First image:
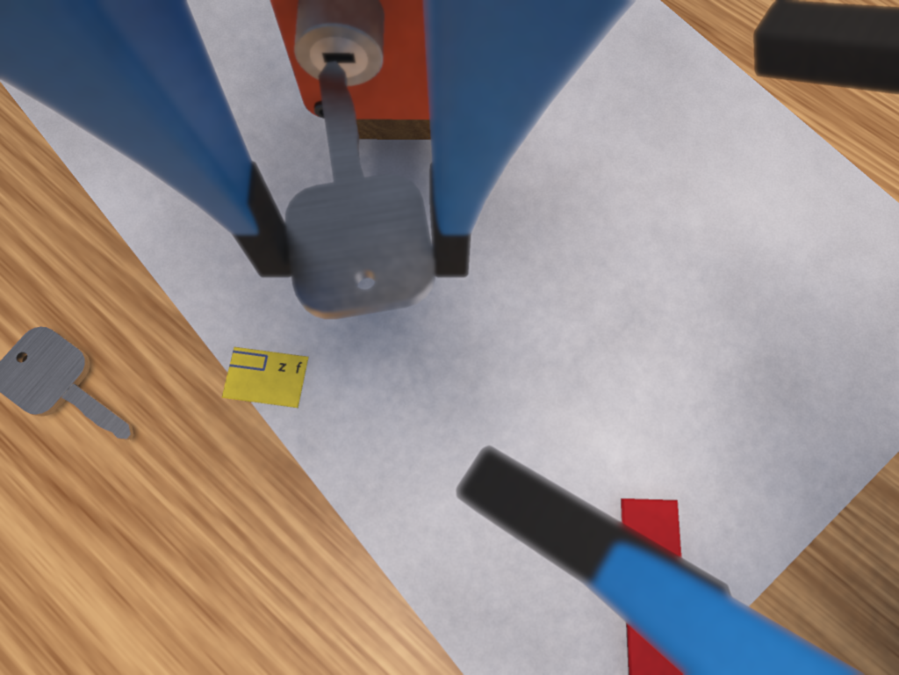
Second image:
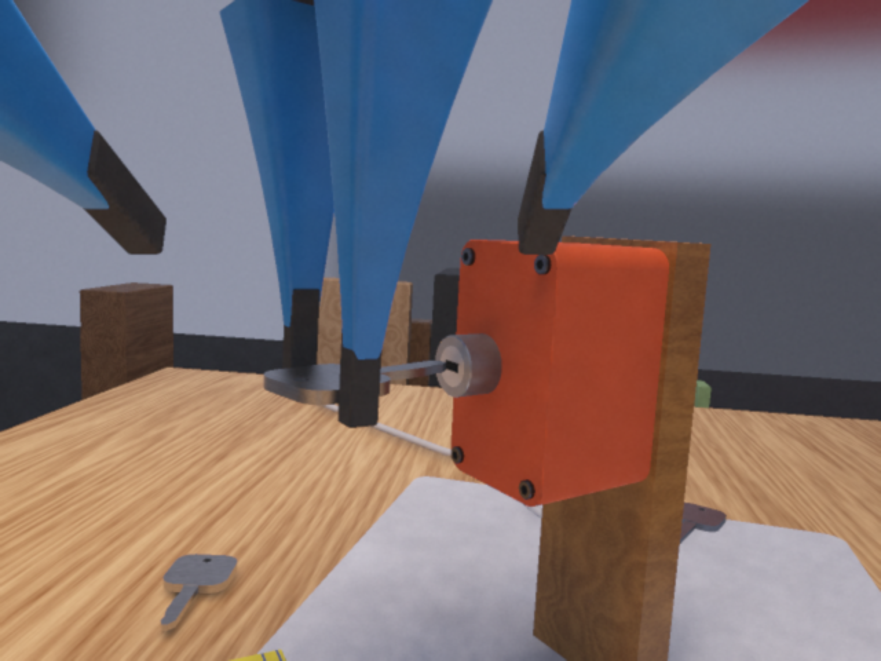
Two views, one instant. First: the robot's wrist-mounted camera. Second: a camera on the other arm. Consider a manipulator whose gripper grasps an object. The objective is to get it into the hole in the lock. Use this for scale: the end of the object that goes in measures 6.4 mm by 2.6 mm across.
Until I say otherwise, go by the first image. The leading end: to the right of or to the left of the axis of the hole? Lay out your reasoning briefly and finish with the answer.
Leading end at (332, 66), hole at (339, 57)
Gap along the axis ≈ 2.2 mm
Pushed straight in, it lands at (333, 57)
Its miss has a component of 5.9 px to the left
Scale that way ≈ 4.73 px/mm
Offset = 5.9 / 4.73 = 1.2 mm
Final answer: Left
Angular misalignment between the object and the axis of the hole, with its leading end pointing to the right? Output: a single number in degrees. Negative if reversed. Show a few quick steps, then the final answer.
Leading end at (332, 66)
50 mm back along its center line: (365, 278)
If it were straight, that would be at (319, 282)
The difference has a component of 45.8 px to the right
At about 5.25 px/mm, that's 45.8 / 5.25 = 8.7 mm
Its rear end leans asin(8.7 / 50) = 10° that way, so its leading end points to the left
Final answer: -10
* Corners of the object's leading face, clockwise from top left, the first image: (327, 62), (336, 61), (338, 69), (329, 71)
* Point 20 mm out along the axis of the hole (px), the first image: (334, 137)
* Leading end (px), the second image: (443, 365)
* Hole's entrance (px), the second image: (452, 366)
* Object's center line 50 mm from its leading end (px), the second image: (304, 386)
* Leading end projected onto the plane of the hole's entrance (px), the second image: (449, 365)
